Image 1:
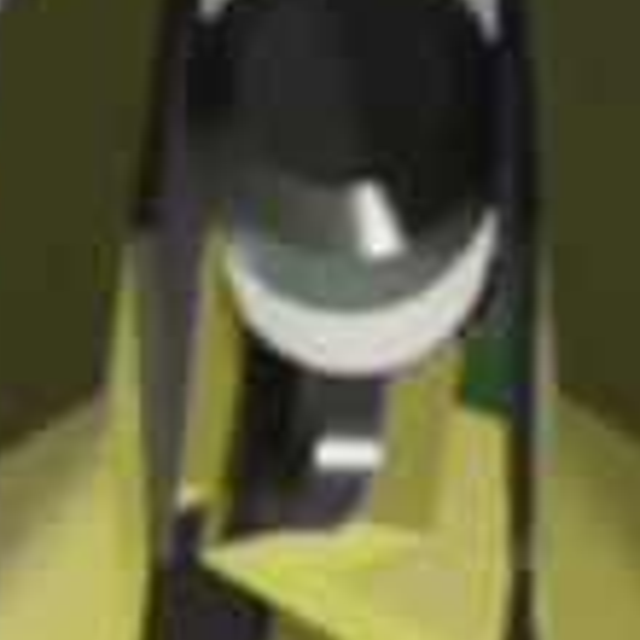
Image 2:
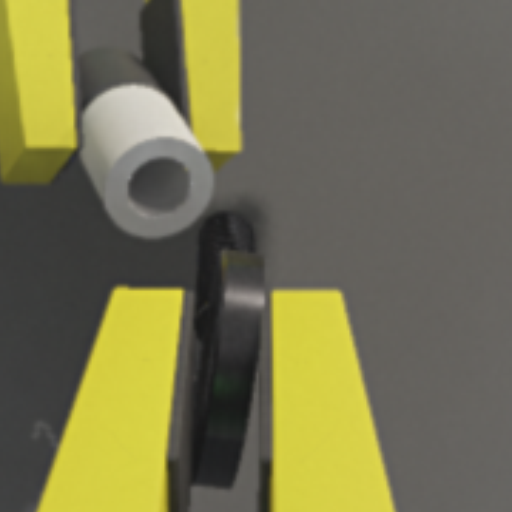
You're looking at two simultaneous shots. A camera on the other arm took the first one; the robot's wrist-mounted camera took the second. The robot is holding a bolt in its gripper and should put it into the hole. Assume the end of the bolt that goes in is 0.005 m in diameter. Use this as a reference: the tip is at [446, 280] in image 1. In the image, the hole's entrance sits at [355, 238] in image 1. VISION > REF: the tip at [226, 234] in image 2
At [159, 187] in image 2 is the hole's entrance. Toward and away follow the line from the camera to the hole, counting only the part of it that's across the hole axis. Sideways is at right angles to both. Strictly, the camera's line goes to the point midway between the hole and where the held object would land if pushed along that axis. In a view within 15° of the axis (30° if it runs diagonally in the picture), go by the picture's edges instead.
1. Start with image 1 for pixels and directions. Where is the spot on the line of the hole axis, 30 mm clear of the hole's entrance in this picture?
[365, 362]
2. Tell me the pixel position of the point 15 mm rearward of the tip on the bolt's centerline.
[343, 332]
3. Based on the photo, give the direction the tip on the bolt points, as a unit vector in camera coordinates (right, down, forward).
[0.32, -0.32, -0.89]
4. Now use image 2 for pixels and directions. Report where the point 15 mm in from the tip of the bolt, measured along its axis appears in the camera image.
[225, 324]
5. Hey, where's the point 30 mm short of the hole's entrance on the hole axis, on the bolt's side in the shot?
[265, 369]
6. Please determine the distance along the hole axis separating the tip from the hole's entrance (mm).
9
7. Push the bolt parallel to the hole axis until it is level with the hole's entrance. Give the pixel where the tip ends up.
[197, 188]
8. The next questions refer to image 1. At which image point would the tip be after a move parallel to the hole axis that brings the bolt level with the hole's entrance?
[449, 238]
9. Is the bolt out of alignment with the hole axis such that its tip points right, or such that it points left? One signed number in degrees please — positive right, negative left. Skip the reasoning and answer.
17.8
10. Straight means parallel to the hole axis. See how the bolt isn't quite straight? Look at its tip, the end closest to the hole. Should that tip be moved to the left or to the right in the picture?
Left
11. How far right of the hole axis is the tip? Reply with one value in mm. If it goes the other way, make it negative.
4
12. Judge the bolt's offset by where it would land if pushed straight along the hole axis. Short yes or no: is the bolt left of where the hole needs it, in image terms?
No
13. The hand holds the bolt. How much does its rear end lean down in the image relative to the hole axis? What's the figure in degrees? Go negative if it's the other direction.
-1.0
